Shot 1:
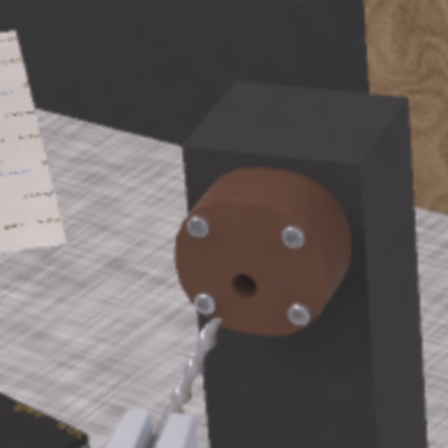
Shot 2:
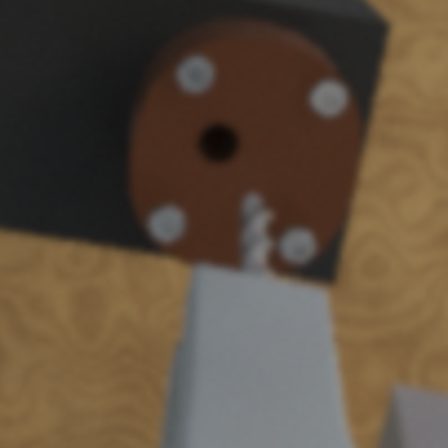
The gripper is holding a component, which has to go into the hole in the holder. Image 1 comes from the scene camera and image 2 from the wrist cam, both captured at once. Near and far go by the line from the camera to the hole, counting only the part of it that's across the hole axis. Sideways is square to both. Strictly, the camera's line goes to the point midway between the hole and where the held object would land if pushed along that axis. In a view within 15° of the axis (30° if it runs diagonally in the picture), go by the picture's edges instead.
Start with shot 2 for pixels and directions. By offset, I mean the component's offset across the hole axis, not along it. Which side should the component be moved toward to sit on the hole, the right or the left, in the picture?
left

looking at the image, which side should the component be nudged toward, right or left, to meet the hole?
left

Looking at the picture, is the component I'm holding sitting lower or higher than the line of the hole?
lower

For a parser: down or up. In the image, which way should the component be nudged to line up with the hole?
up

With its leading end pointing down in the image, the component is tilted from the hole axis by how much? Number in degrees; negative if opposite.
-5

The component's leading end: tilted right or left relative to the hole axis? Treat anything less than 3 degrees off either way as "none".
Right

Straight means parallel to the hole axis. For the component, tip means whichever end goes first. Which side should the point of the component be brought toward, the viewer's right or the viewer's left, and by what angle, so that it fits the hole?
The viewer's left, 5°
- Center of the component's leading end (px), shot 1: (215, 323)
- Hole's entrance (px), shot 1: (244, 286)
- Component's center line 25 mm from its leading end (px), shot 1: (178, 403)
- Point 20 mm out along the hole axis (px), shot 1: (204, 339)
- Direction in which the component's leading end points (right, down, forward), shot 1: [0.26, -0.51, 0.82]
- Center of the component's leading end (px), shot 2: (257, 206)
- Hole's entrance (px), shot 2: (218, 143)
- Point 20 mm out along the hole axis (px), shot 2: (229, 183)
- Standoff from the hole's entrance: 19.7 mm
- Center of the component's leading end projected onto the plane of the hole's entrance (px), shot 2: (243, 165)
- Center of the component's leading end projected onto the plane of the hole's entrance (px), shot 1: (253, 270)

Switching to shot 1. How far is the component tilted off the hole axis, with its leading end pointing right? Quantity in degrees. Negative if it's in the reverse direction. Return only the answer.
-7

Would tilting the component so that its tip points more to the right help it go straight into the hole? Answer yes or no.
yes
